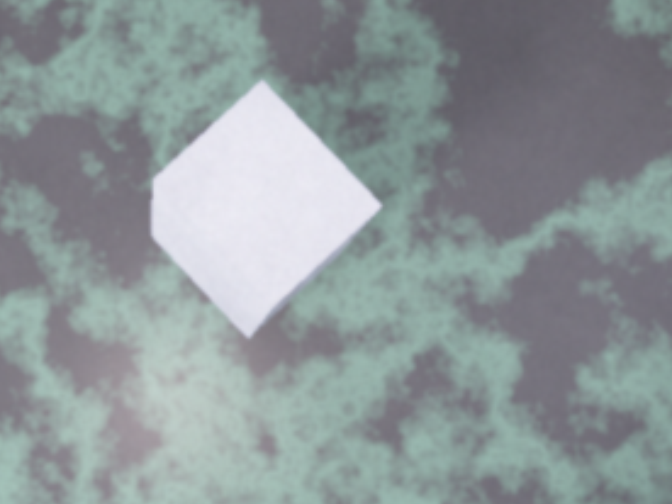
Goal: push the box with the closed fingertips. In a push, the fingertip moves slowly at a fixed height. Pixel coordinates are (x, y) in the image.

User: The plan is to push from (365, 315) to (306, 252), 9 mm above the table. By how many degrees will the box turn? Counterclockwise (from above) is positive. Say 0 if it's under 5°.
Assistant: 17
